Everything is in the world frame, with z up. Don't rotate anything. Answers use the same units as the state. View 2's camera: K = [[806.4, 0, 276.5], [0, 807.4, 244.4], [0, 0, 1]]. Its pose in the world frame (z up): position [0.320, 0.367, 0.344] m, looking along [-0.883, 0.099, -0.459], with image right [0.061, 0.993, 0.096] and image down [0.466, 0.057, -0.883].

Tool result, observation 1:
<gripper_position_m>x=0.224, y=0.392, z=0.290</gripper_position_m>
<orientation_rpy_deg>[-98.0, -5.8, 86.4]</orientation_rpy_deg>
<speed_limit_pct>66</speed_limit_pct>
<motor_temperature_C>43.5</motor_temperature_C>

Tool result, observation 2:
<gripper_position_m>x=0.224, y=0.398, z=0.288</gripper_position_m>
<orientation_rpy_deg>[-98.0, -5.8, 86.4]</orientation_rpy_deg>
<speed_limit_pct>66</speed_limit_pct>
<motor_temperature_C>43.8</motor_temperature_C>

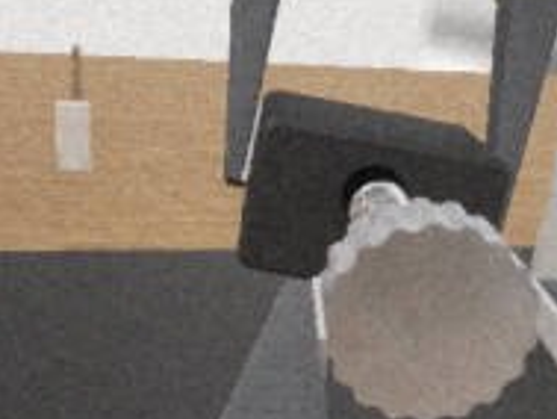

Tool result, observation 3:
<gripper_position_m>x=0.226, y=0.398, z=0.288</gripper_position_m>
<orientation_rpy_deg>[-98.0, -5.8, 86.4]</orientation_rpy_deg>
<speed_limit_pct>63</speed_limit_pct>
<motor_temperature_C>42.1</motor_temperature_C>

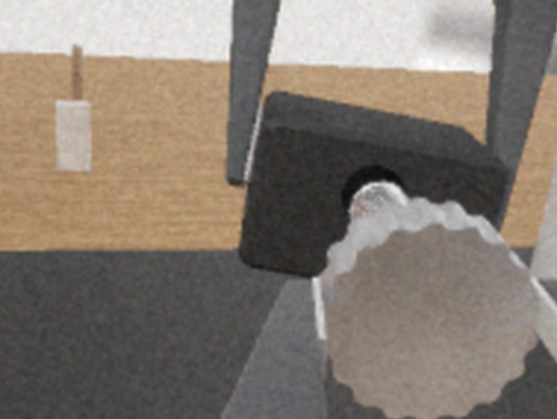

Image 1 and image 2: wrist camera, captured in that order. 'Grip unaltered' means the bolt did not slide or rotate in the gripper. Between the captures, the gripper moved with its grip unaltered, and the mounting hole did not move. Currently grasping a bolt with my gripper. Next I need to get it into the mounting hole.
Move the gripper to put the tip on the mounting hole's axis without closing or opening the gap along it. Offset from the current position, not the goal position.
x=0.000, y=0.000, z=0.000
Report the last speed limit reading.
63%
